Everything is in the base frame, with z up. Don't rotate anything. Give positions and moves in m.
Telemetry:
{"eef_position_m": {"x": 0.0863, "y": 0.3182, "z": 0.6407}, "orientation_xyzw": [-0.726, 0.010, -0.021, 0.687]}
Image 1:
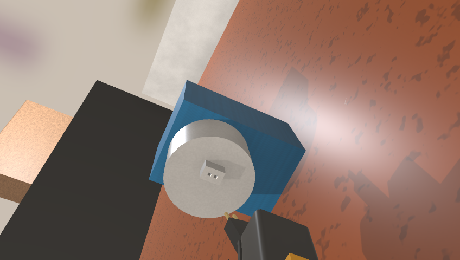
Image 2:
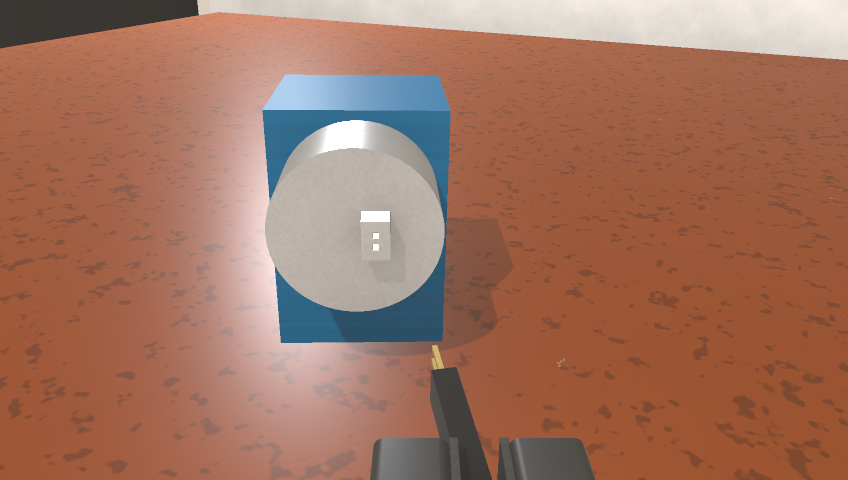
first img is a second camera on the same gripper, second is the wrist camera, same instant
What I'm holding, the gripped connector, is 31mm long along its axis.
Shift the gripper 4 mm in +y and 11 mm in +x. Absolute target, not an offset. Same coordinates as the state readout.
{"x": 0.0973, "y": 0.3222, "z": 0.6407}

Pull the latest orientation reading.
[-0.726, 0.010, -0.021, 0.687]
